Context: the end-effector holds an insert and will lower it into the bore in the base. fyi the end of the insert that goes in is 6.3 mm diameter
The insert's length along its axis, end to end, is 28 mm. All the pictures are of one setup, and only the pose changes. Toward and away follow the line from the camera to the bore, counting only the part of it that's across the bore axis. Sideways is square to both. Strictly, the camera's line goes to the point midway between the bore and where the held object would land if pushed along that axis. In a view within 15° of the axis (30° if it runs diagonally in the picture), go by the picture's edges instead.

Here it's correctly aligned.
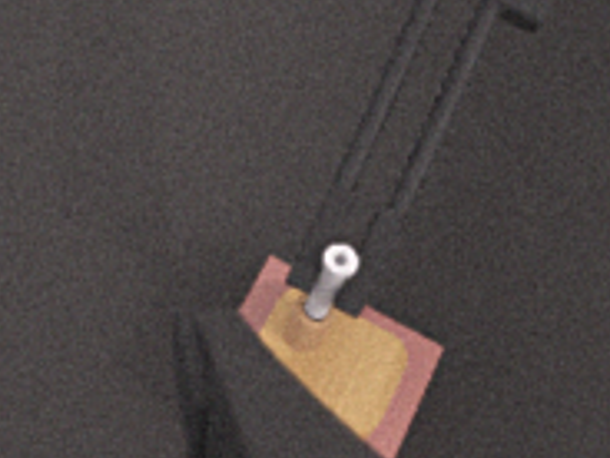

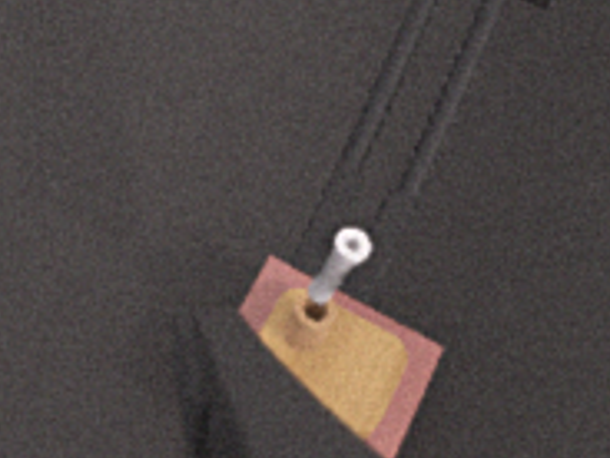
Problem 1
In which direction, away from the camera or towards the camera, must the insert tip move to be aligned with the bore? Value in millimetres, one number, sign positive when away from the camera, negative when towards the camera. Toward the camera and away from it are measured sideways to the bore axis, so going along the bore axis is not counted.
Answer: 1.7
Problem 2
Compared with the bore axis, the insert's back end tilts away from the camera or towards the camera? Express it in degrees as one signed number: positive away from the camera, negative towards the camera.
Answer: 0
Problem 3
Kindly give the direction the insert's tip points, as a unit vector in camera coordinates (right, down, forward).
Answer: [-0.07, 0.40, 0.91]
